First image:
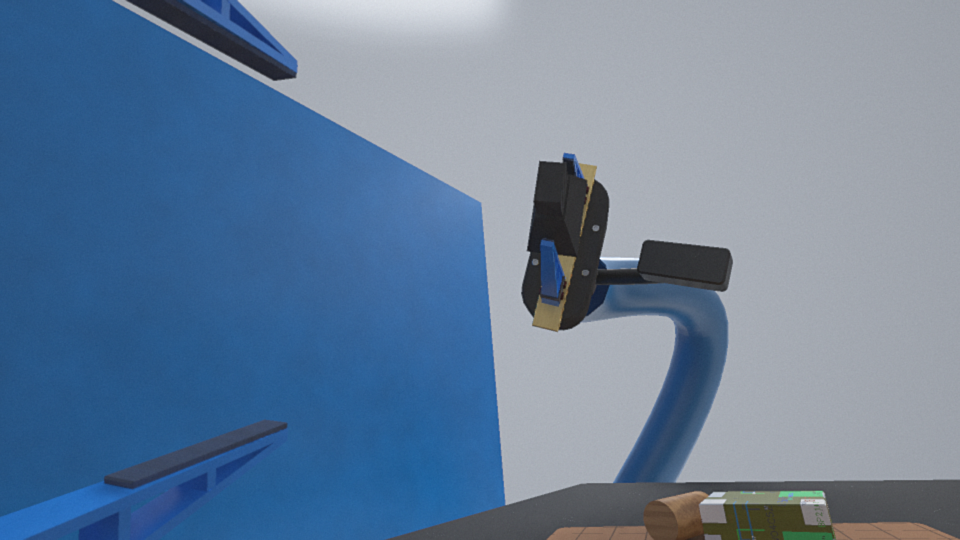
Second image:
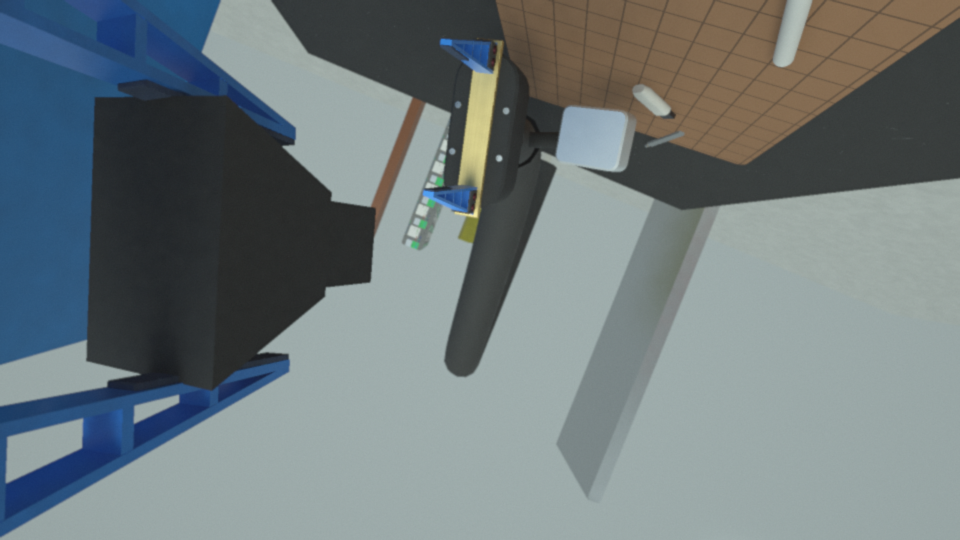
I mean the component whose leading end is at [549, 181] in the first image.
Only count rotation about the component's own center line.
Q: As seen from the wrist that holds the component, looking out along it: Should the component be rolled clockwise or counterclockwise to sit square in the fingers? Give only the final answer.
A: counterclockwise
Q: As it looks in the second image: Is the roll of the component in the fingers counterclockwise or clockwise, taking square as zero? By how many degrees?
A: 5° clockwise
